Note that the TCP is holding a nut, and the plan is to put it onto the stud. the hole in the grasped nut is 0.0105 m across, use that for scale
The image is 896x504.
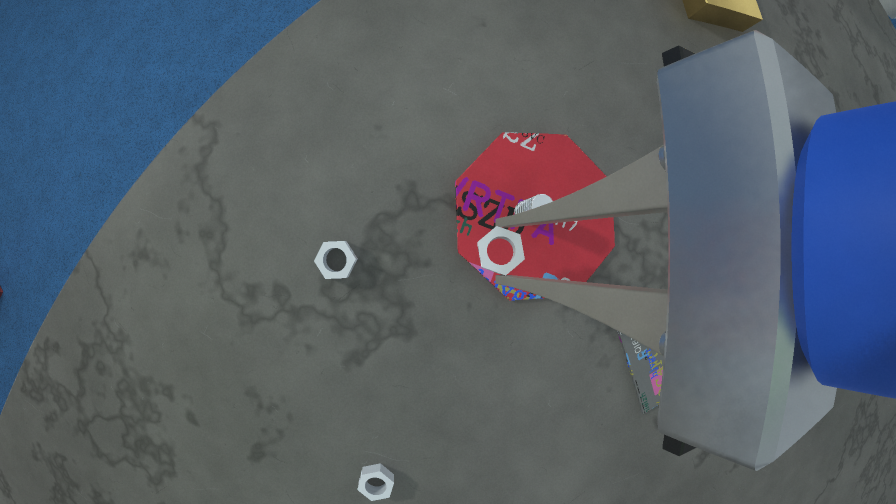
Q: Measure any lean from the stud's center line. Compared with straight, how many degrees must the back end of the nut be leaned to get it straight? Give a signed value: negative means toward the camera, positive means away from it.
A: +9°
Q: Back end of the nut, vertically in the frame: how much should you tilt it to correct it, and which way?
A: 6°, down
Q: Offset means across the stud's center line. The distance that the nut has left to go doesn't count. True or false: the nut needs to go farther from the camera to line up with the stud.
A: True
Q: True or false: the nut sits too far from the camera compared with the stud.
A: False
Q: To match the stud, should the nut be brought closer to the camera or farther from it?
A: Farther
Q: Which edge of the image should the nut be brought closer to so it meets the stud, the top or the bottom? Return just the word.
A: top
